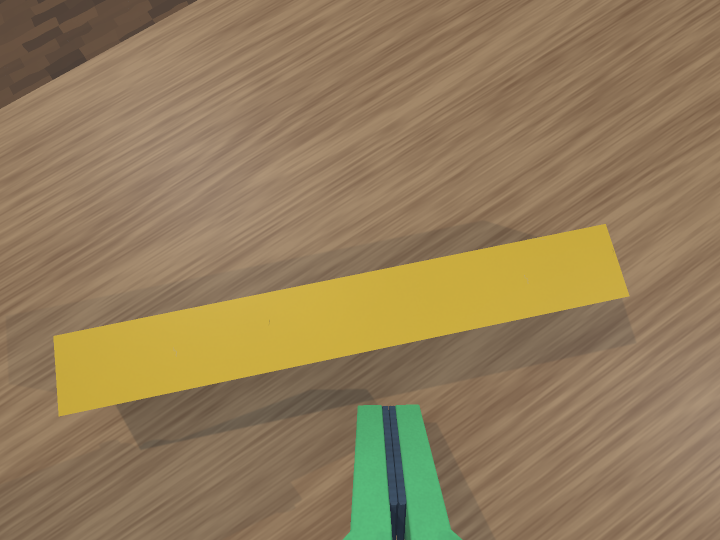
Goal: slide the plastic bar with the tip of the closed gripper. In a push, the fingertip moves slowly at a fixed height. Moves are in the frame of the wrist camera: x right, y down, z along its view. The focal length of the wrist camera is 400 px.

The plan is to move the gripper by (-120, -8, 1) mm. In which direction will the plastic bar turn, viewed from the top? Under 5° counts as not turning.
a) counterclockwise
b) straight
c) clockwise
b

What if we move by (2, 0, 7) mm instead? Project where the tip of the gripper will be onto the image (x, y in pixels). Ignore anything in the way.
(391, 415)
